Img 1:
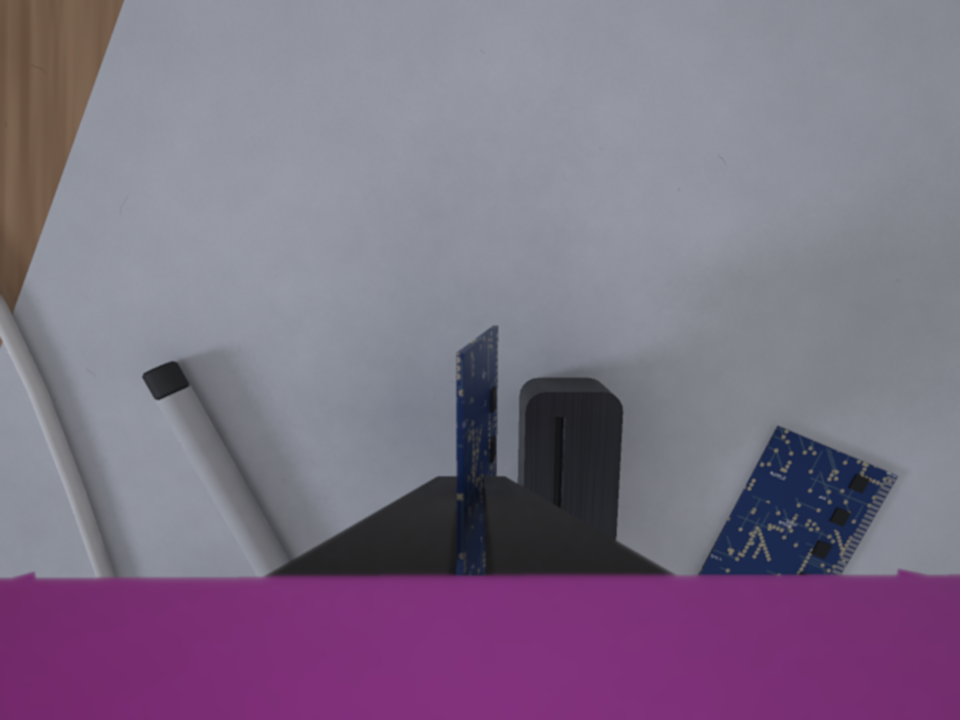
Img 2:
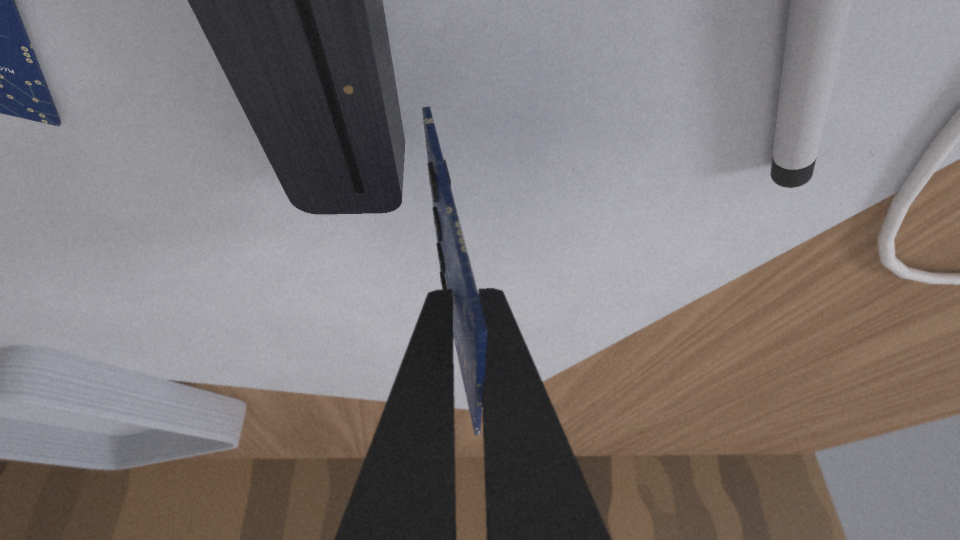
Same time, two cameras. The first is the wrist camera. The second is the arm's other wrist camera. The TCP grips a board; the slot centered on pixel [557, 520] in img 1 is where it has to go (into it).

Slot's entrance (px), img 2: (327, 89)
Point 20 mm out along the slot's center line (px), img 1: (568, 553)
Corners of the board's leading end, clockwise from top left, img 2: (422, 112), (430, 110), (445, 276), (440, 277)
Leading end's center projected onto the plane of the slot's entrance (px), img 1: (493, 430)
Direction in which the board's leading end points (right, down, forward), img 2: [-0.22, -0.84, 0.50]
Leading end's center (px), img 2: (436, 212)
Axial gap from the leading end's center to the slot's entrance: 10 mm
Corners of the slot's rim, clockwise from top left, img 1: (556, 420), (564, 420), (557, 614), (550, 614)
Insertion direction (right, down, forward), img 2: [-0.04, -0.86, 0.51]

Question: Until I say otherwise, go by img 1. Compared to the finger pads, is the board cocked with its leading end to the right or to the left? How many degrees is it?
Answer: Right, 10.8 degrees

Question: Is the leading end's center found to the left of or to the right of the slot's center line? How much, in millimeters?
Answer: Left, 13 mm

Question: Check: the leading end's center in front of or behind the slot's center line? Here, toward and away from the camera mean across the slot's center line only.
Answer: In front

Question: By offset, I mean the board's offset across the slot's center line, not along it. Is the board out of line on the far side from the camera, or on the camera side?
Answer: On the camera side, 35 mm.
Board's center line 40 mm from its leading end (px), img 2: (469, 356)
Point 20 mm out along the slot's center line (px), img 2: (315, 159)
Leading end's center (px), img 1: (494, 440)
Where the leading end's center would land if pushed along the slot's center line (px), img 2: (436, 183)

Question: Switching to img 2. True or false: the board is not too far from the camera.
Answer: False
